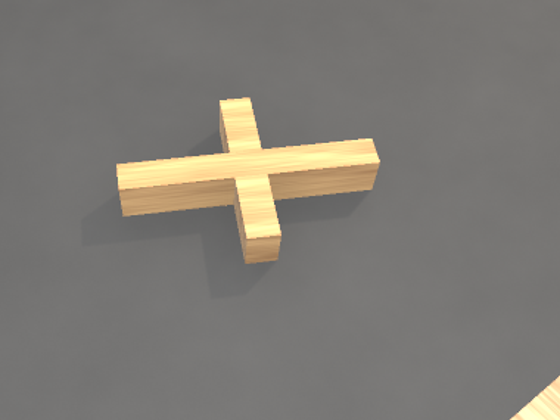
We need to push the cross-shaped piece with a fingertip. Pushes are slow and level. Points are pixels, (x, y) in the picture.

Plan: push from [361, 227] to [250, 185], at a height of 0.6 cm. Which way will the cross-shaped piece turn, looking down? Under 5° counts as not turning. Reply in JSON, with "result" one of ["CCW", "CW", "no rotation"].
{"result": "no rotation"}
